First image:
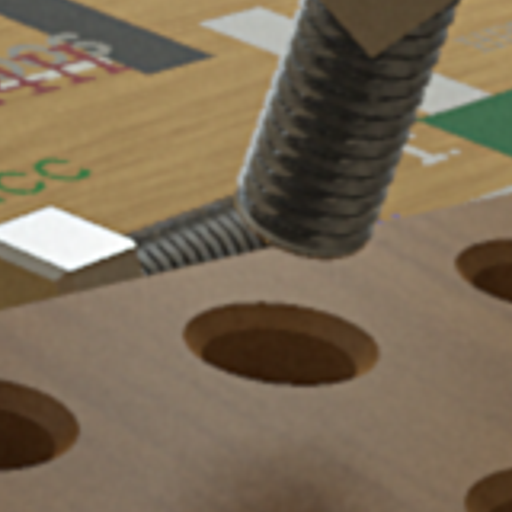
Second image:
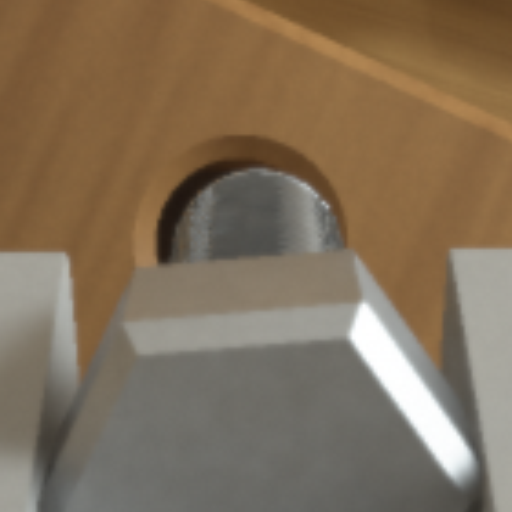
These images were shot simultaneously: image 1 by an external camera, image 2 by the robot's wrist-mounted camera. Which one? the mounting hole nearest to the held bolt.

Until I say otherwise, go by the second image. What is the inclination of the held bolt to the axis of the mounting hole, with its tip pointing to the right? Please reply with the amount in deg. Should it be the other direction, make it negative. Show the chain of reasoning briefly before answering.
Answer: Tip at (258, 248)
30 mm back along its center line: (259, 387)
If it were straight, that would be at (321, 248)
The difference has a component of 59.5 px to the left
At about 18.2 px/mm, that's 59.5 / 18.2 = 3.3 mm
Its tail end leans asin(3.3 / 30) = 6° that way, so its tip points to the right
=> 6
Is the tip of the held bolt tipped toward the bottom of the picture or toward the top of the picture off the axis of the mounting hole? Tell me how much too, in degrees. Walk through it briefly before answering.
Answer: Tip at (258, 248)
30 mm back along its center line: (259, 387)
If it were straight, that would be at (321, 248)
The difference has a component of 139.1 px toward the bottom of the picture
At about 18.45 px/mm, that's 139.1 / 18.45 = 7.5 mm
Its tail end leans asin(7.5 / 30) = 14° that way, so its tip points toward the top of the picture
=> up, 14°
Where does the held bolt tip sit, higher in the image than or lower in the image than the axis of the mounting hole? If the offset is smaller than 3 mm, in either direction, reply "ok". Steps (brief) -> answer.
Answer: Tip at (258, 248), mounting hole at (241, 242)
Gap along the axis ≈ 11.4 mm
Pushed straight in, it lands at (240, 248)
Its miss has a component of 6.1 px toward the bottom of the picture
Scale that way ≈ 13.13 px/mm
Offset = 6.1 / 13.13 = 0.5 mm
=> ok
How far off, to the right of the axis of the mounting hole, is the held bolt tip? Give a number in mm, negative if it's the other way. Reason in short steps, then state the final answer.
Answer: Tip at (258, 248), mounting hole at (241, 242)
Gap along the axis ≈ 11.4 mm
Pushed straight in, it lands at (240, 248)
Its miss has a component of 0.6 px to the left
Scale that way ≈ 13.02 px/mm
Offset = 0.6 / 13.02 = 0.0 mm
=> 0.0
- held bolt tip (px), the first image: (301, 218)
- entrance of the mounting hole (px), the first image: (281, 342)
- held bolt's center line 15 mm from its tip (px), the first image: (355, 68)
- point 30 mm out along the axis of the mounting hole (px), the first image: (321, 0)
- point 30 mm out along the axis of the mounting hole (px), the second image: (294, 240)
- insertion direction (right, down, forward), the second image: [-0.12, 0.07, 0.99]
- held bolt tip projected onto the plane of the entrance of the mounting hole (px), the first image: (286, 344)
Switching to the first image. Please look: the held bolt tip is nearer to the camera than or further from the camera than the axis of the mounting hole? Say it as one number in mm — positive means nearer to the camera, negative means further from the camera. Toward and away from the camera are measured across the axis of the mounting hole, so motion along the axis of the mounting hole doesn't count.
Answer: 0.2
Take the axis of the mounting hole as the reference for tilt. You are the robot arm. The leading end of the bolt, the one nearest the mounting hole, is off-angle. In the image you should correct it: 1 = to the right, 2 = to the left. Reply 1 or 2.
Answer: 1
